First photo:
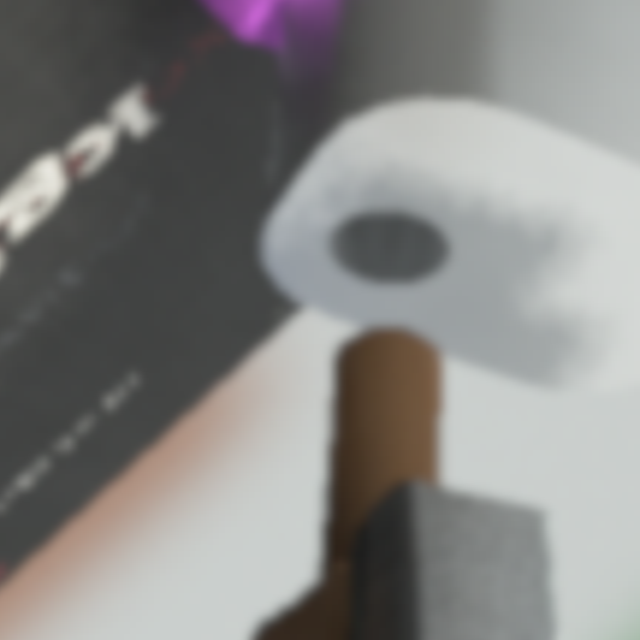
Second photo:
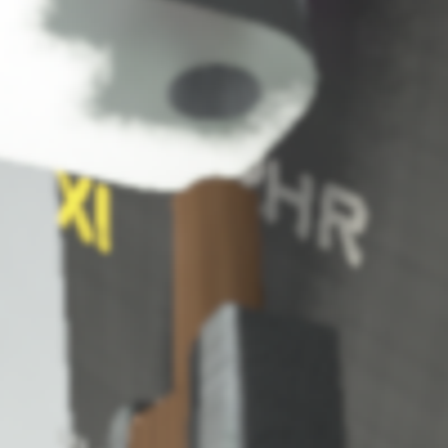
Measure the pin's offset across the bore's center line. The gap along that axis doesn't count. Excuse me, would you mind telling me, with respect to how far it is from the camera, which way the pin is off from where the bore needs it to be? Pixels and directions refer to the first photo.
Too near the camera
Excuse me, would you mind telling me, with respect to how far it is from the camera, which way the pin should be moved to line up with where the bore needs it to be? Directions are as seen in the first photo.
Farther from the camera
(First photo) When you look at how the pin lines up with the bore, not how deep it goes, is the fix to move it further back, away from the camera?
Yes
